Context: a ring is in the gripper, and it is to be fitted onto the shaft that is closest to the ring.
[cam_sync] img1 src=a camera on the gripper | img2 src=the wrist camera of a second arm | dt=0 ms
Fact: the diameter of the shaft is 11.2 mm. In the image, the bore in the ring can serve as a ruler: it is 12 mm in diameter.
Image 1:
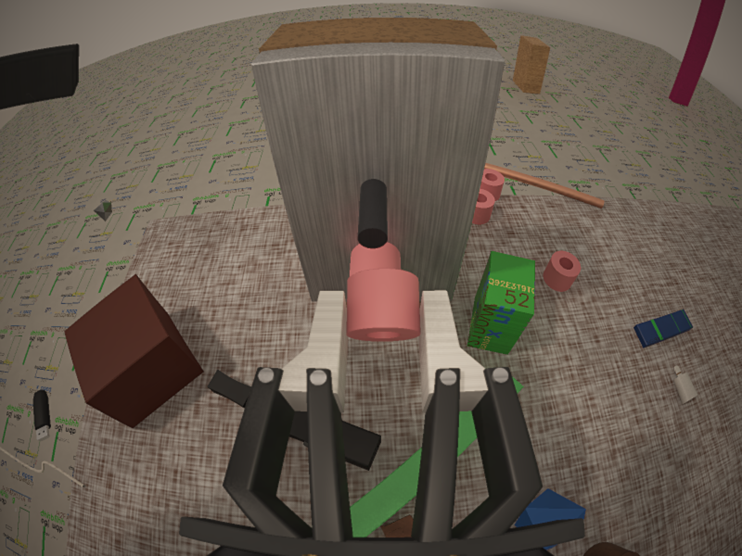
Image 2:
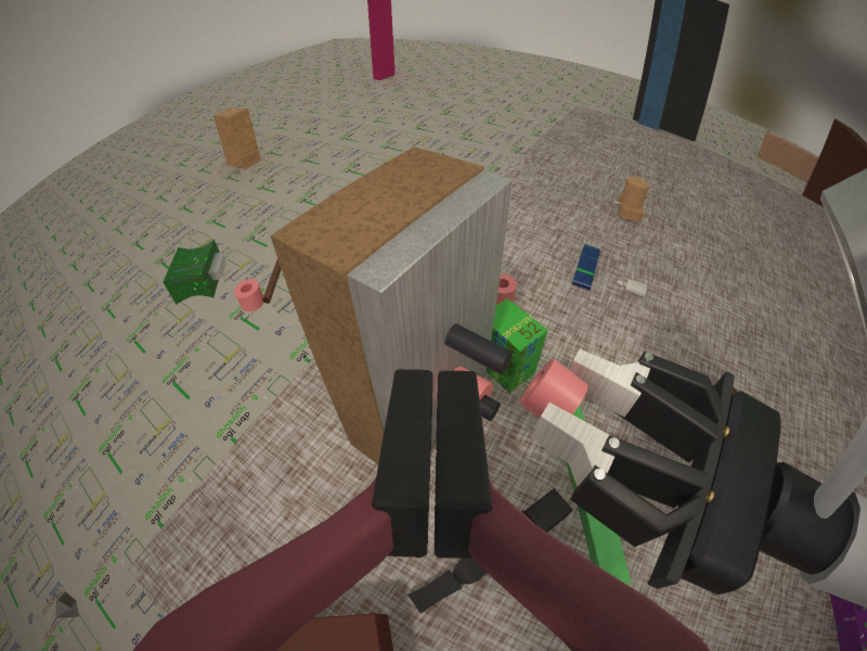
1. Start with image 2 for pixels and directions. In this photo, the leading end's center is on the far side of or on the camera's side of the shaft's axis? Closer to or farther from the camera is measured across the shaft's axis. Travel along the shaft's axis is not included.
far side
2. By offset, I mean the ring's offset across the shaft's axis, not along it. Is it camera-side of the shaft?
No.
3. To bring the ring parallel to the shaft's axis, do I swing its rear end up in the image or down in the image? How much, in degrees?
up, 9°
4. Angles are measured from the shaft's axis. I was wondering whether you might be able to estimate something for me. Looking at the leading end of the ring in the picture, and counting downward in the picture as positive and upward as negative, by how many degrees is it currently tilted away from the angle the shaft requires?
-9°
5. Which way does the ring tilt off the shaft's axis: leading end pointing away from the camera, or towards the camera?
towards
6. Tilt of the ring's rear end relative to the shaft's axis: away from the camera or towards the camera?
away
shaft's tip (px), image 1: [372, 238]
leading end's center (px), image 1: [383, 281]
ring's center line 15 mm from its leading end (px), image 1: [383, 321]
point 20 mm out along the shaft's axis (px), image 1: [371, 282]
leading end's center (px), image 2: [536, 380]
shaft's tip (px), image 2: [506, 363]
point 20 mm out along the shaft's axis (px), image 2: [546, 384]
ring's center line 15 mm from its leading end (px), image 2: [561, 400]
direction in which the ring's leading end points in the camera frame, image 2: [-0.79, -0.60, 0.15]
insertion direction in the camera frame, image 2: [-0.81, -0.43, 0.39]
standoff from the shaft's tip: 0.0147 m
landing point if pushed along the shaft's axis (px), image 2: [508, 366]
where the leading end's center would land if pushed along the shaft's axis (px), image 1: [382, 250]
